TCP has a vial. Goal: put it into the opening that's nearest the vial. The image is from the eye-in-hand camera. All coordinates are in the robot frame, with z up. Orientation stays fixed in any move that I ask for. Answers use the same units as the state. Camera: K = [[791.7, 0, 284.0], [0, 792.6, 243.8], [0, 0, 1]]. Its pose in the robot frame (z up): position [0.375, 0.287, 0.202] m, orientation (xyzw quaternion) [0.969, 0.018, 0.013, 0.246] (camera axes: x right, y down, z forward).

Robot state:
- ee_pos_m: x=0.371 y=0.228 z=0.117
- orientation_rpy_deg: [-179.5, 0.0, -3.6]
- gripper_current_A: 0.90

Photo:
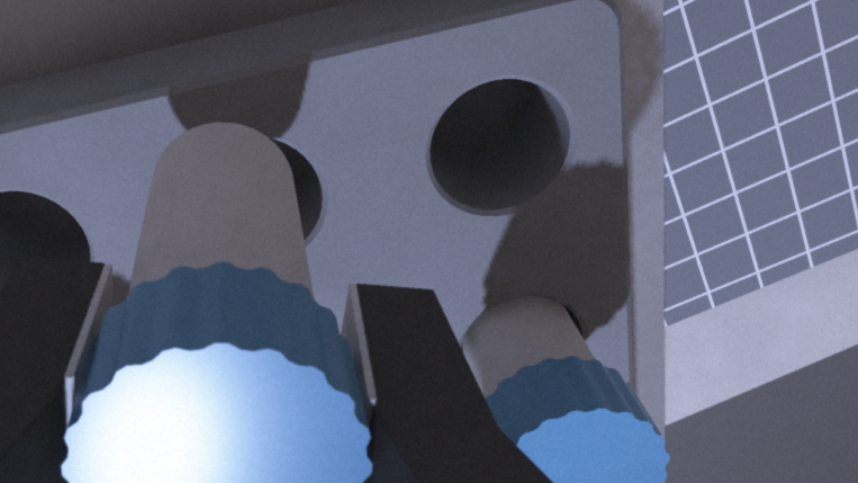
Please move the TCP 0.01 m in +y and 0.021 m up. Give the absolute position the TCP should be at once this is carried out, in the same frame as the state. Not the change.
x=0.371 y=0.238 z=0.138
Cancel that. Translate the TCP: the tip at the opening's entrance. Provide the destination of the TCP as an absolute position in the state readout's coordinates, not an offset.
x=0.376 y=0.218 z=0.102
